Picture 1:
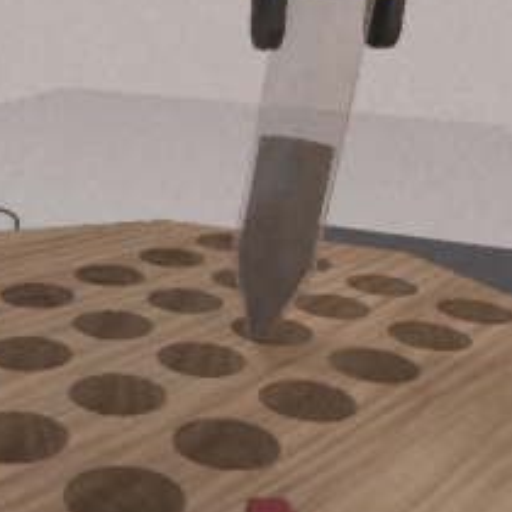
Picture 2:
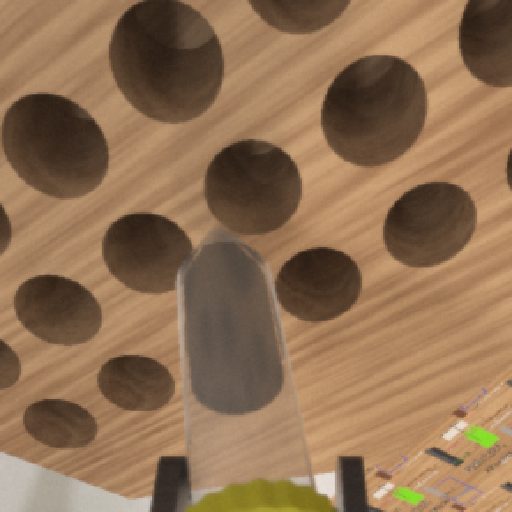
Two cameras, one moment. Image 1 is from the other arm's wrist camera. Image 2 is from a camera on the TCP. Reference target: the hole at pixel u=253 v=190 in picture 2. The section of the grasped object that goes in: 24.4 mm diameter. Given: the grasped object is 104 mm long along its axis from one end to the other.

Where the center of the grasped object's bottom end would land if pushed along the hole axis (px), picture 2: (218, 231)
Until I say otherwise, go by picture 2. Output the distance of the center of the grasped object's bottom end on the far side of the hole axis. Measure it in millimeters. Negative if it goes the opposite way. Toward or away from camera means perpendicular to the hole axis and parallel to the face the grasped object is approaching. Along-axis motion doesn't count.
12
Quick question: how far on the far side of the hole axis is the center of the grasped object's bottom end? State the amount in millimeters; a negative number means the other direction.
12
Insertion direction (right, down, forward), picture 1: [-0.04, 0.94, 0.34]
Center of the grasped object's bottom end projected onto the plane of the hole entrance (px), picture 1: (257, 345)
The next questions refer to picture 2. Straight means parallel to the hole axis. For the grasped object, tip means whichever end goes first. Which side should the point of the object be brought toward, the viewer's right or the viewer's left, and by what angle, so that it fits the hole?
The viewer's right, 5°
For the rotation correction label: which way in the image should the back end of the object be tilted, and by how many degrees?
Left, 5°
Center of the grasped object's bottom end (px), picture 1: (258, 335)
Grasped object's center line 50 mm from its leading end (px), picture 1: (292, 169)
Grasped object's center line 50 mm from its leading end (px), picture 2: (234, 358)
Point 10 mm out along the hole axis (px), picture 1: (275, 299)
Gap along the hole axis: 3 mm
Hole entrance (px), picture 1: (271, 330)
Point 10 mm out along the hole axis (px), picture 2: (253, 210)
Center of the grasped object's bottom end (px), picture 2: (218, 237)
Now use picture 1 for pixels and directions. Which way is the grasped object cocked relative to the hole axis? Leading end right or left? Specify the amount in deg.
Left, 5°
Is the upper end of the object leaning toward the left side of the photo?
No
